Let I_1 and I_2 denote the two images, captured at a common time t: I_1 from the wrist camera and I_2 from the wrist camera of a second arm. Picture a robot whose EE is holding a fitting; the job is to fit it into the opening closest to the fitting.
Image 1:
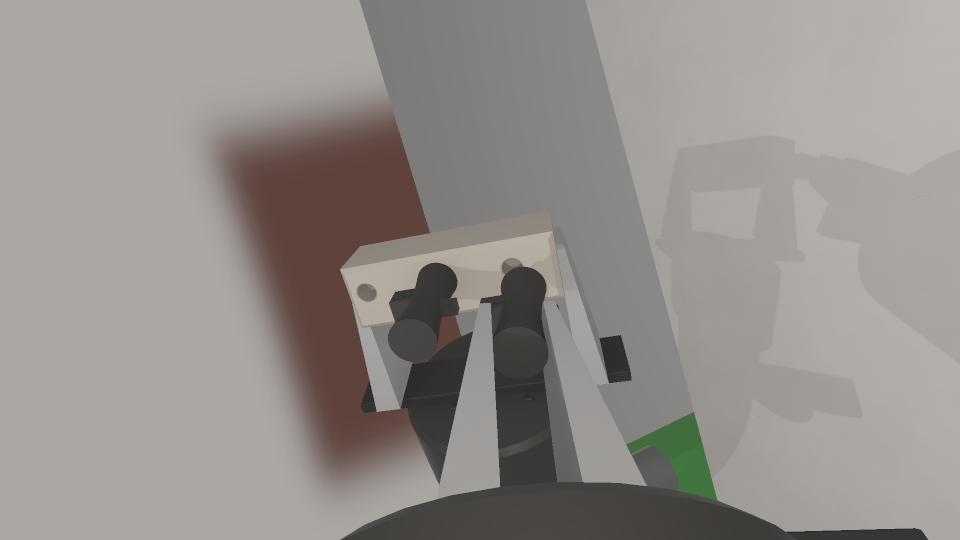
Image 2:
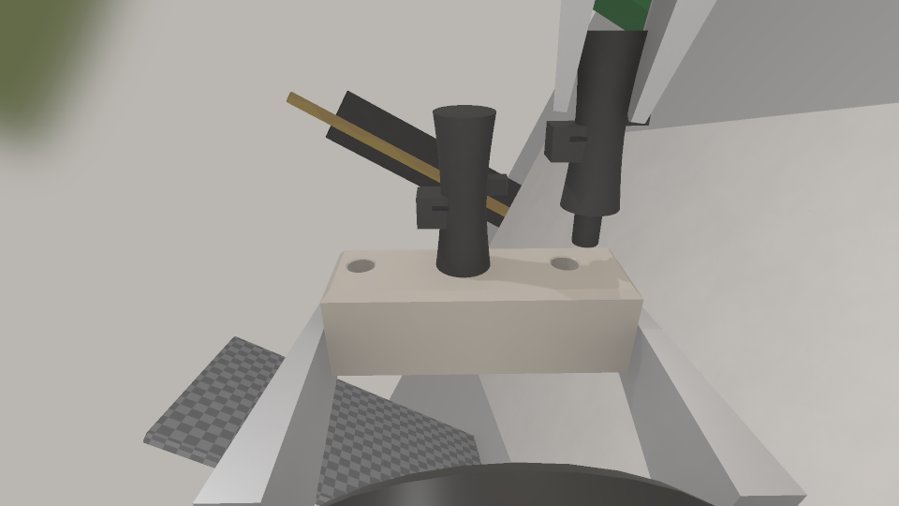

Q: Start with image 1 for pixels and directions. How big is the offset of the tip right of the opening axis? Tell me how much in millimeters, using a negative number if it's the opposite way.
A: 4.5

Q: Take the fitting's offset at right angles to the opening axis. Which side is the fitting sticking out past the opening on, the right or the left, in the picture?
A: right

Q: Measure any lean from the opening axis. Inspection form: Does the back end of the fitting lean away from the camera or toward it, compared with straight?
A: The back end leans 3° toward the camera.

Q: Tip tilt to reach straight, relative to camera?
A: 3° toward the camera.
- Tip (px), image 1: (524, 276)
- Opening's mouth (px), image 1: (512, 268)
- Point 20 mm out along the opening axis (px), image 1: (509, 293)
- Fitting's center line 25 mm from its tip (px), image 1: (522, 307)
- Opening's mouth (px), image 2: (564, 262)
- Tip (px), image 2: (584, 242)
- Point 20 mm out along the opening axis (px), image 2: (573, 194)
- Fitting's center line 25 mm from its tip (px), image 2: (596, 149)
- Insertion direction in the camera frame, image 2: [0.01, 0.88, 0.47]
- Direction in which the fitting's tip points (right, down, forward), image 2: [0.01, 0.90, 0.43]
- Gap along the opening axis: 6.6 mm
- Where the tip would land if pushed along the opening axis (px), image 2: (581, 263)
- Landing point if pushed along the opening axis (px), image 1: (524, 268)
